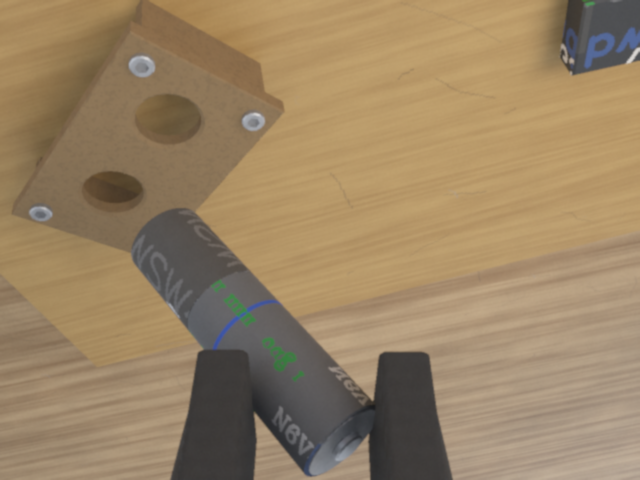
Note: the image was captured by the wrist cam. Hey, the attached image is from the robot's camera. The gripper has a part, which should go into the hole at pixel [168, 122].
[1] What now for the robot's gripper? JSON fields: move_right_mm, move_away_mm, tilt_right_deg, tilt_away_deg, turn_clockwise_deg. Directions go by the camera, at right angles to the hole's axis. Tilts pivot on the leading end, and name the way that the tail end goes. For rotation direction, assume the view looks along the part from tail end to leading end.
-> {"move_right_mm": 0.9, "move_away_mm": 10.3, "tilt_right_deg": -30, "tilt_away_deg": 6, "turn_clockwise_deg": 0}
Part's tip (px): [165, 238]
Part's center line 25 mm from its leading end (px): [245, 329]
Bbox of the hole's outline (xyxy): [134, 96, 201, 146]
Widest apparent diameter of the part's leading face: 80 px
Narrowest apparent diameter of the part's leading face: 50 px
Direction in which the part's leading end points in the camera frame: [-0.63, -0.59, 0.50]
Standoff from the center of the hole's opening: 44.3 mm
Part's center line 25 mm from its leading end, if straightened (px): [167, 358]
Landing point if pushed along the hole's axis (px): [163, 86]
